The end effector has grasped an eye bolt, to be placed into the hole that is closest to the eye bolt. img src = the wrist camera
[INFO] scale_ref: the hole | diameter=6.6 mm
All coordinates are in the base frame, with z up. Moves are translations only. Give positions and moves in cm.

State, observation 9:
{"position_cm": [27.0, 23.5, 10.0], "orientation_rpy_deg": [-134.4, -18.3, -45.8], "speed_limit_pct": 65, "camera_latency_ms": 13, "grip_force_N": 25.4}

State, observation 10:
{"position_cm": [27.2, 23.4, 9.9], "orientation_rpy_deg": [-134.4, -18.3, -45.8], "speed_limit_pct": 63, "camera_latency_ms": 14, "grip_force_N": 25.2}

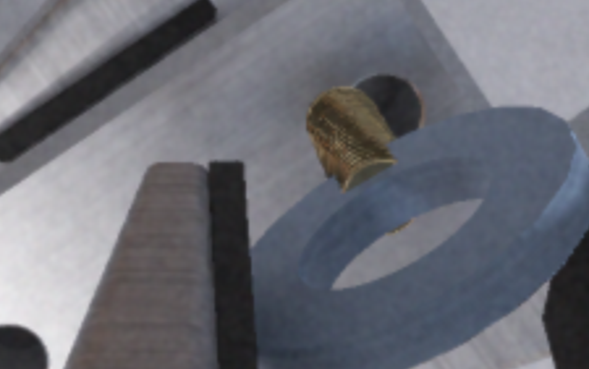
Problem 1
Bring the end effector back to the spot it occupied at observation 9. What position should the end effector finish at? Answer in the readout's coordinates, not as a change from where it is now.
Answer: [27.0, 23.5, 10.0]

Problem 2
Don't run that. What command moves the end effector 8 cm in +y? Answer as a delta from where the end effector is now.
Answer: [0.0, 8.0, 0.0]

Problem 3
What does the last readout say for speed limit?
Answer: 63%
